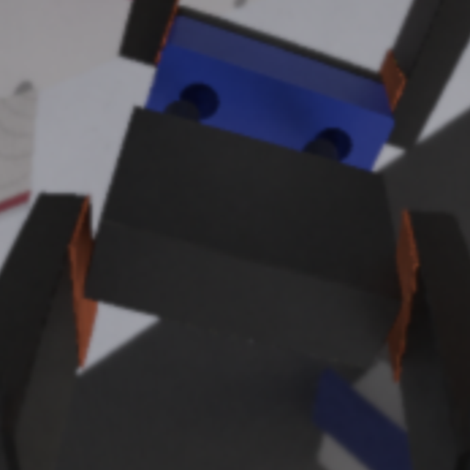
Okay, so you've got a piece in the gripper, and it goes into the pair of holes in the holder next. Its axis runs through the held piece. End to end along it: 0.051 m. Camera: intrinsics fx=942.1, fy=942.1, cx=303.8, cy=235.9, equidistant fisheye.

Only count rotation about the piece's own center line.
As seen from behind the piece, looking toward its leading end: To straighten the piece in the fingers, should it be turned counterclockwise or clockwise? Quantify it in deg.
counterclockwise, 14°
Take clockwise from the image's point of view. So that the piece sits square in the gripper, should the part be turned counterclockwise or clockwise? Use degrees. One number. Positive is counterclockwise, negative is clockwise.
14
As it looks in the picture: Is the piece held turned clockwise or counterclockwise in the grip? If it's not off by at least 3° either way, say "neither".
clockwise
